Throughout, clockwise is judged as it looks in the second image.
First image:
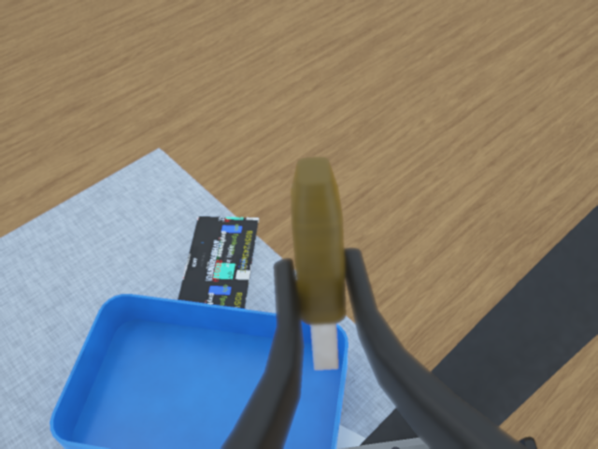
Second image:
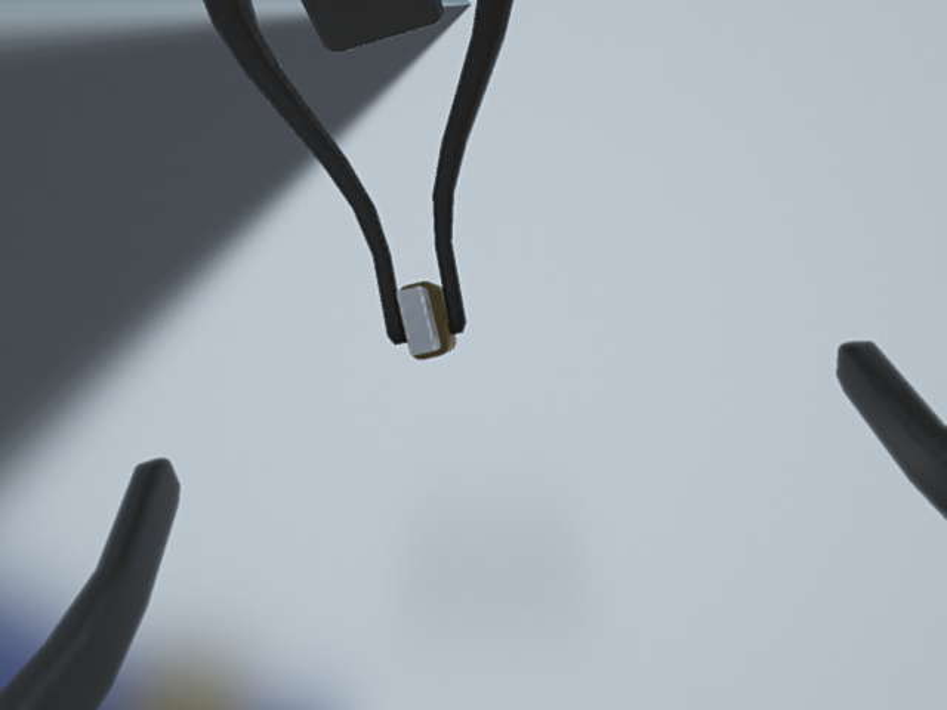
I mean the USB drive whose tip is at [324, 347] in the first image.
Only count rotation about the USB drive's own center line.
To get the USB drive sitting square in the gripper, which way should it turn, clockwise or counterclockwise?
Clockwise
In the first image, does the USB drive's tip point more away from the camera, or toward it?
Away
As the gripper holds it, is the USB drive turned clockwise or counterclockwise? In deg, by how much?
Counterclockwise, 3°
